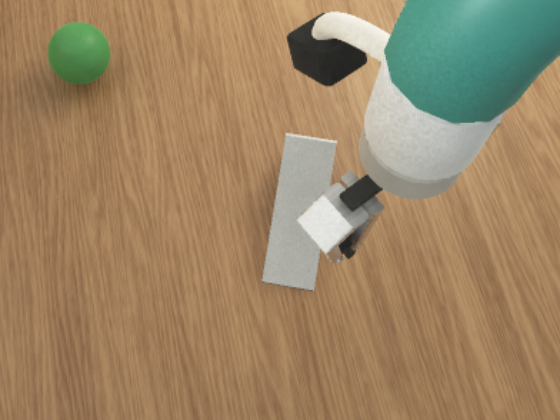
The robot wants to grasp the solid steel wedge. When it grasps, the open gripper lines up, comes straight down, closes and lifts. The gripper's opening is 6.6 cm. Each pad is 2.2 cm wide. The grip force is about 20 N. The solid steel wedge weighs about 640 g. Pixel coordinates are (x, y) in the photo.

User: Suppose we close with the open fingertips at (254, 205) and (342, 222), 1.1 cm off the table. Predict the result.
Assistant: It's held firmly, and lifts cleanly.
